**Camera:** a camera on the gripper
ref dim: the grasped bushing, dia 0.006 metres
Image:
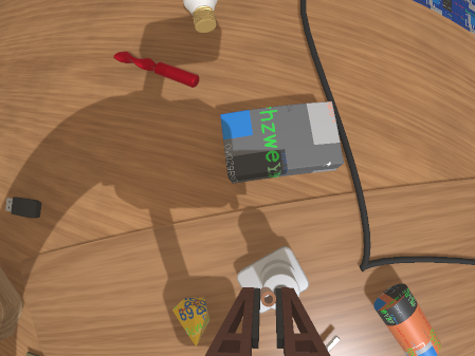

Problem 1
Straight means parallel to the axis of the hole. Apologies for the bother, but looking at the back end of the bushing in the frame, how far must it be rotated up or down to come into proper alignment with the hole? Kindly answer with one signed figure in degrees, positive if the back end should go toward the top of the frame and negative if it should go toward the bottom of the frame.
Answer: -7°

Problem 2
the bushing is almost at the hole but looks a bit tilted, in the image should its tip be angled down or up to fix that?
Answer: its tip should be angled up.

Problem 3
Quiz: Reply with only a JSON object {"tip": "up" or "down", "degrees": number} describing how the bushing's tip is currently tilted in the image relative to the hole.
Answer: {"tip": "down", "degrees": 7}

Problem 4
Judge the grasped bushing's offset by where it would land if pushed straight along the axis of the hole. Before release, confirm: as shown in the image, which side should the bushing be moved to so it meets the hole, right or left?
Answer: Right

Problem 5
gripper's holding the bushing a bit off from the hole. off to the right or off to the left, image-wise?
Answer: to the left

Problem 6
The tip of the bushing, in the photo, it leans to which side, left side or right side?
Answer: left

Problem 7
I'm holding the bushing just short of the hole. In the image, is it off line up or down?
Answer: up
